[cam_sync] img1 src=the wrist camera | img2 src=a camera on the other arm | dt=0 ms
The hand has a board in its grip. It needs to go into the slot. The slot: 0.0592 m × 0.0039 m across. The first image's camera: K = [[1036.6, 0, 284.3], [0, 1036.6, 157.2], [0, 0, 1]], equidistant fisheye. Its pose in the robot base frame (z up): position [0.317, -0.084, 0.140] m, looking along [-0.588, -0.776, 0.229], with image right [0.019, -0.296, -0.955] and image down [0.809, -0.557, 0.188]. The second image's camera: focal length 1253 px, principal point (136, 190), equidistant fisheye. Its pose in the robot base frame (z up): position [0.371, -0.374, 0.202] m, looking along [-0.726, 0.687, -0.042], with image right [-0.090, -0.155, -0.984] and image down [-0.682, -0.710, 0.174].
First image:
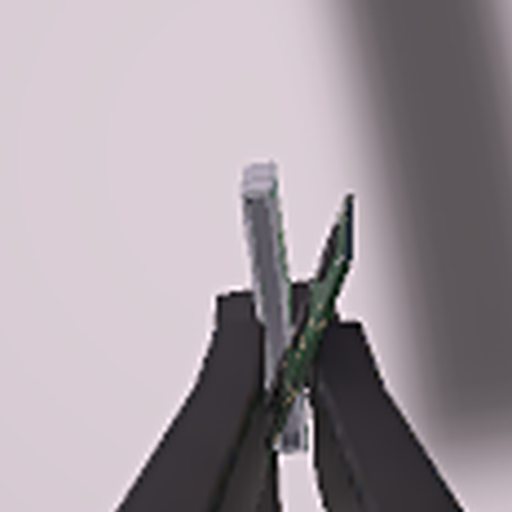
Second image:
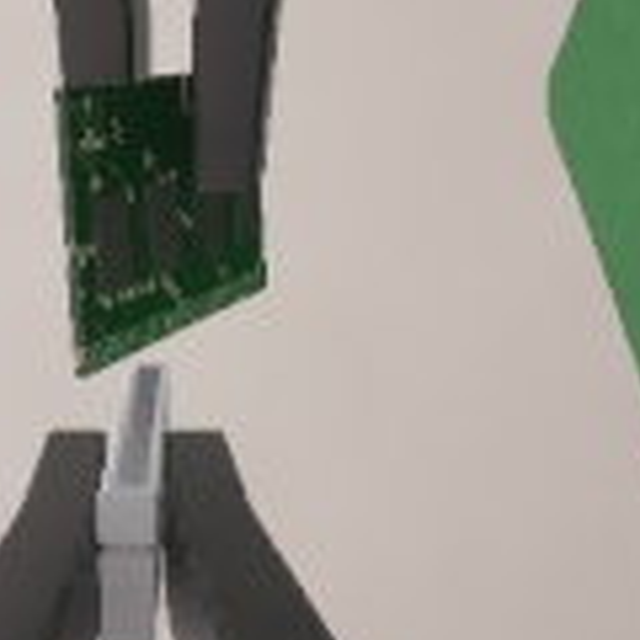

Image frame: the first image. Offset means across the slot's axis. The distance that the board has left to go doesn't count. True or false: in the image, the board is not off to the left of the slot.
True

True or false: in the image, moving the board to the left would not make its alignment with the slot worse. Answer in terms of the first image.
True

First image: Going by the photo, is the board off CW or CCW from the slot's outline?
It's off 26.9° CW.

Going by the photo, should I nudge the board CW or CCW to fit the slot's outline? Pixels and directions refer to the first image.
Nudge it 26.9° CCW.

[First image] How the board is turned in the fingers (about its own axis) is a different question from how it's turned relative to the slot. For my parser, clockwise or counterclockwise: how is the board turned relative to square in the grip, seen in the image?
clockwise

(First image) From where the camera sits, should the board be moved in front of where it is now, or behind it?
behind

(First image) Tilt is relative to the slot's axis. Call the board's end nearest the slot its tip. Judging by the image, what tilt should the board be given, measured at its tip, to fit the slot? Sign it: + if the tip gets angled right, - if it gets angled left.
-4.0°

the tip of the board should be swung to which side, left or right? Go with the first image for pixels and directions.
left

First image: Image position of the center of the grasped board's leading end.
(299, 321)

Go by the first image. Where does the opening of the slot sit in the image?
(275, 329)

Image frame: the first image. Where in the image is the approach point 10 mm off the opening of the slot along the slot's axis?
(274, 349)

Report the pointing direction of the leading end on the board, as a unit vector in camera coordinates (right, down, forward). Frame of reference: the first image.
[0.07, -0.25, 0.97]

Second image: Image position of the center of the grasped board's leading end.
(183, 328)

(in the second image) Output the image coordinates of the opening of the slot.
(141, 416)

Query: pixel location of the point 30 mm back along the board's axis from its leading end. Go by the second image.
(170, 126)

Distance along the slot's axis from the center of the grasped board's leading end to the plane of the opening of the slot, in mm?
11.9 mm

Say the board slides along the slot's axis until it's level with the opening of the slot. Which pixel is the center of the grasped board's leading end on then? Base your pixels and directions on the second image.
(182, 404)

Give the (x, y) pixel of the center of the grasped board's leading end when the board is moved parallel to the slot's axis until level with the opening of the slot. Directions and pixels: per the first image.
(299, 299)
